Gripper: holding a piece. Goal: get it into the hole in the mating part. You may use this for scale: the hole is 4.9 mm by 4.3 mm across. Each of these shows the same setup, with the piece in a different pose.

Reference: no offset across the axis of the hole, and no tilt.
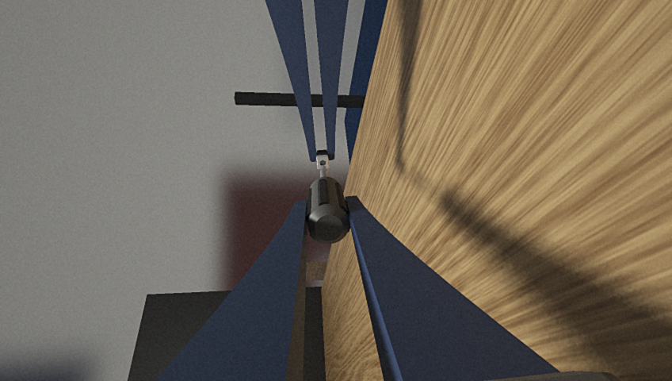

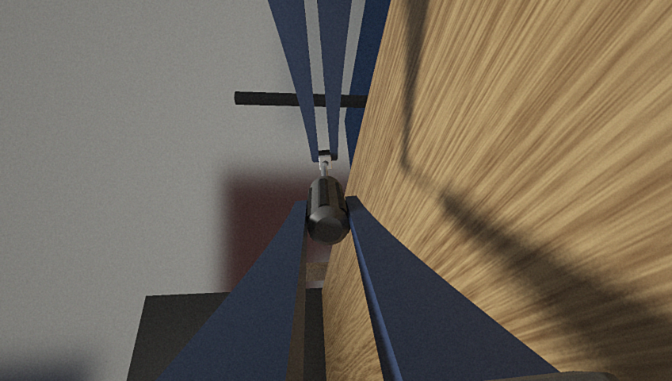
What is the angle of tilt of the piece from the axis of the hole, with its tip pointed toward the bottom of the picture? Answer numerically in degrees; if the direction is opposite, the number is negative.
-2

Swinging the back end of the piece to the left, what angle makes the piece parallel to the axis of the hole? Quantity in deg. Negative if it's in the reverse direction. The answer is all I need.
0

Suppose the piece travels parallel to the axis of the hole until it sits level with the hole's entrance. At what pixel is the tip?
(323, 163)

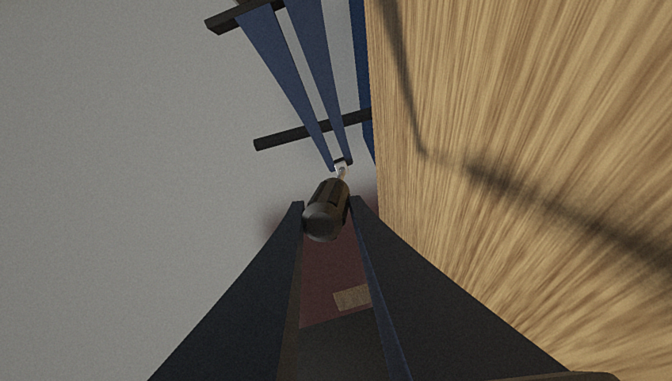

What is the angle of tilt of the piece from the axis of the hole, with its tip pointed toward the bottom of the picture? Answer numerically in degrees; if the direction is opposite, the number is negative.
-2

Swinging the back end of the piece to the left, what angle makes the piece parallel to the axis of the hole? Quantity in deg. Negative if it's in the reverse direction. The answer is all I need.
-8

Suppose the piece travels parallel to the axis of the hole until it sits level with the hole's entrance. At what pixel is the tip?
(342, 169)

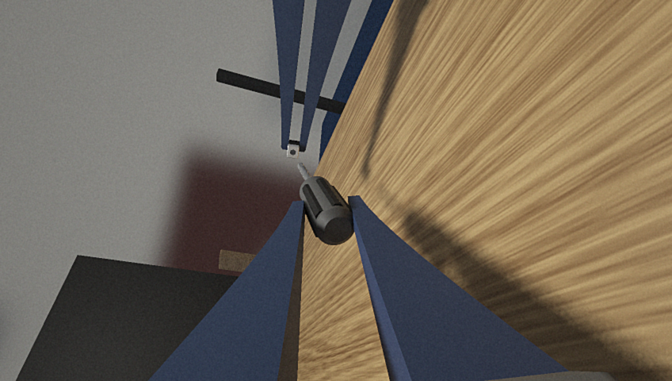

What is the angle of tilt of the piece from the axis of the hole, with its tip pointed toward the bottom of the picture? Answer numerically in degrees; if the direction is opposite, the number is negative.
-2

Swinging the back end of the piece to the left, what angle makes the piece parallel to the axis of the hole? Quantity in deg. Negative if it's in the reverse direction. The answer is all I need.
9

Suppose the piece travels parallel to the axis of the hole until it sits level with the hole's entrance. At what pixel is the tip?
(300, 156)

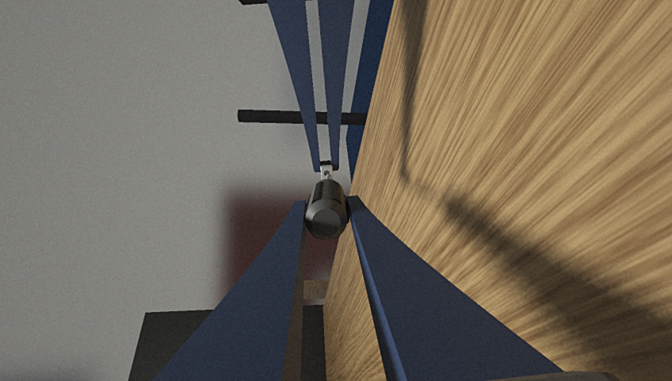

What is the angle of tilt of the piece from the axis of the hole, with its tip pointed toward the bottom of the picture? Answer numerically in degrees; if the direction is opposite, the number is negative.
2

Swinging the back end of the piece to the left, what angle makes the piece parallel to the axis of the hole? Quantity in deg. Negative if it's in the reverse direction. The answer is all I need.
-3

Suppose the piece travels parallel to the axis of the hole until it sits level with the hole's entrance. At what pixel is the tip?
(328, 173)

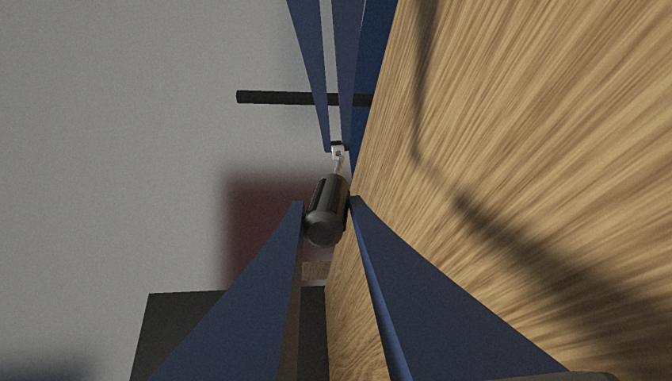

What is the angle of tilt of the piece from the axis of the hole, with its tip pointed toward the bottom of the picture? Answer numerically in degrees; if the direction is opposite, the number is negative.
-6

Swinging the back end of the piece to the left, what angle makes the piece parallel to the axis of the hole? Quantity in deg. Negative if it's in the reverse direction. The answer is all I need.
-9

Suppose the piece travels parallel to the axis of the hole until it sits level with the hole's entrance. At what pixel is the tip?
(340, 155)

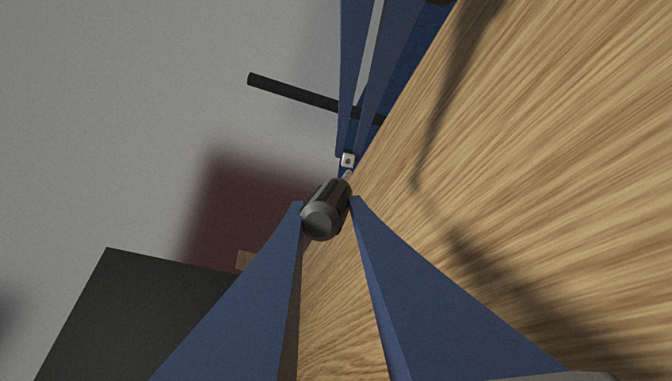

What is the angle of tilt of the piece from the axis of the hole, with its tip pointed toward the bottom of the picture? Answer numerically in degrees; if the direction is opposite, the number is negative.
2

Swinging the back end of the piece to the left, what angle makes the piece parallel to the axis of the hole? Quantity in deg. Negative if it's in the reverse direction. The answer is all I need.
-11

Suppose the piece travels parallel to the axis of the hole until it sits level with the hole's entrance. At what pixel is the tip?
(347, 166)
